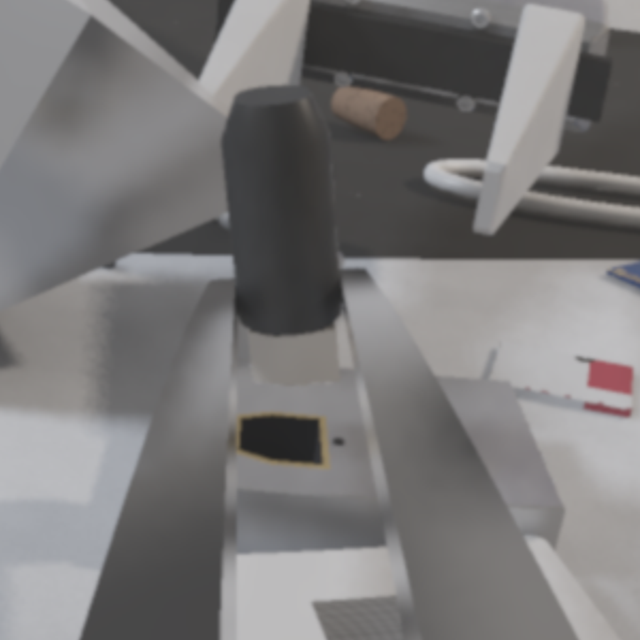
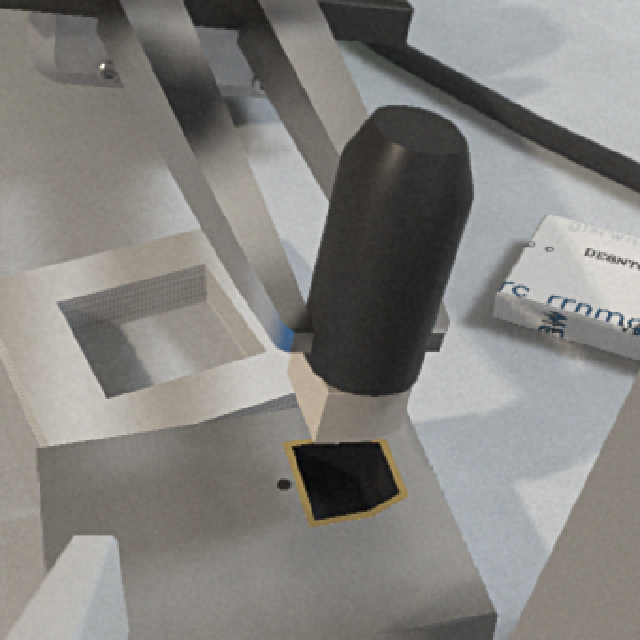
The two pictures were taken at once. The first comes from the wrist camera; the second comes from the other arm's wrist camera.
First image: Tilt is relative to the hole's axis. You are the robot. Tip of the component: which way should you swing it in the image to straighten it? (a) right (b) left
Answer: b
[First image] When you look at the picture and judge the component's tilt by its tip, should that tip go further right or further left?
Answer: The tip should go further left.
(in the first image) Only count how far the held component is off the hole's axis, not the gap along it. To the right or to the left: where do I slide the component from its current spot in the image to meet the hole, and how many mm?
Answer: To the left, 0.8 mm
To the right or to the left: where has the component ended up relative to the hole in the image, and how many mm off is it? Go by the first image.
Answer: To the right, 0.8 mm
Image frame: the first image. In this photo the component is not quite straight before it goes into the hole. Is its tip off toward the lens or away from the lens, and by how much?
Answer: Away from the lens, 2.0°
